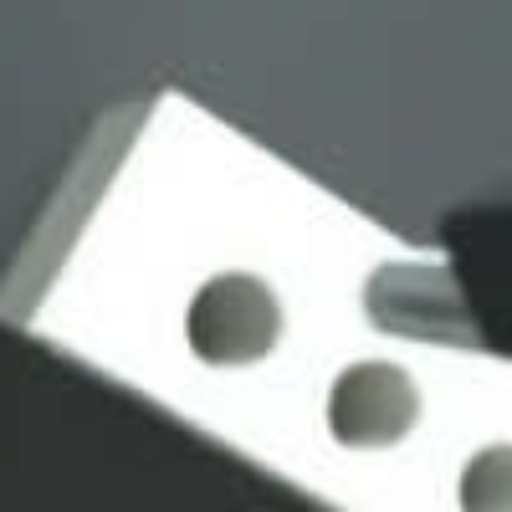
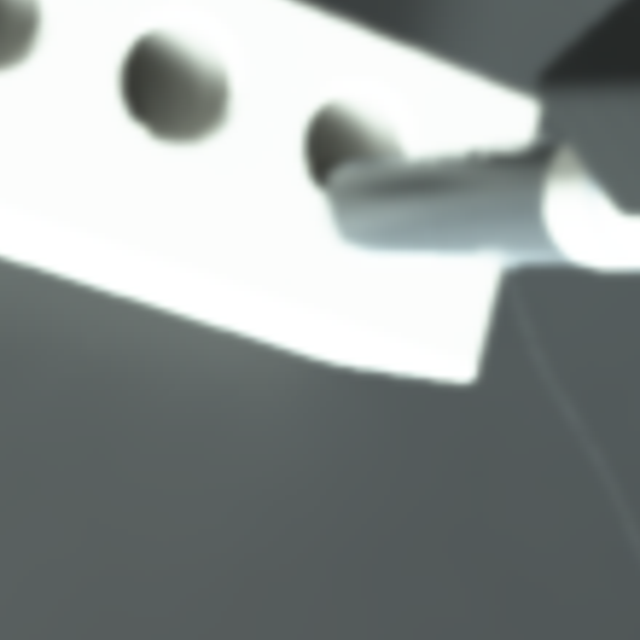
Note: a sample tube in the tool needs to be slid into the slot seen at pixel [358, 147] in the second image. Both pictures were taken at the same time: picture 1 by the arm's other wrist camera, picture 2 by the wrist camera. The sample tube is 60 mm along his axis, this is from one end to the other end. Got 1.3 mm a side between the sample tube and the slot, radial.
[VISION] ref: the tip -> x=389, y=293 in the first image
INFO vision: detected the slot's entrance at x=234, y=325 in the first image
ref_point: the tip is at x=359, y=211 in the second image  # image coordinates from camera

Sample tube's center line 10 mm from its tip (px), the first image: x=434, y=300
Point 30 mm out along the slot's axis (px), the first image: x=354, y=356
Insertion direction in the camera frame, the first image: [-0.26, -0.07, 0.96]
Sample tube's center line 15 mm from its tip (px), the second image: x=466, y=205
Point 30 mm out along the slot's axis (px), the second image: x=548, y=122
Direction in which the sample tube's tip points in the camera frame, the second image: [-0.43, 0.09, 0.90]
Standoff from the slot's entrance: 16 mm
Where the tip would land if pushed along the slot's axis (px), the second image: x=275, y=215
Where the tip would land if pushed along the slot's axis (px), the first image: x=322, y=284
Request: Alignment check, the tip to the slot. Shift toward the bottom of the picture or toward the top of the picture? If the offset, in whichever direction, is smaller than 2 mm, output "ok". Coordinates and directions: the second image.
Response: Up
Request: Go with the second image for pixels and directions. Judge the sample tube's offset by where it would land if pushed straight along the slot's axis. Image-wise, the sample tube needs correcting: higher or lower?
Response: Higher
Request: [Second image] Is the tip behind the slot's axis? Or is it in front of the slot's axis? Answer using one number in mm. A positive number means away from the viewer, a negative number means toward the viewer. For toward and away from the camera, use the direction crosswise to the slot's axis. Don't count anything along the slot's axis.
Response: -9
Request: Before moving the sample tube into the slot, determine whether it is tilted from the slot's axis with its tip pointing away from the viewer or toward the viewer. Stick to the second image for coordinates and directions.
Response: Toward
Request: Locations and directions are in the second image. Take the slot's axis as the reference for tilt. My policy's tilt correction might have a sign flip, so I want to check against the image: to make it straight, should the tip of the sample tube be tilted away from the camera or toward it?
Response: The tip should be tilted away from the camera.
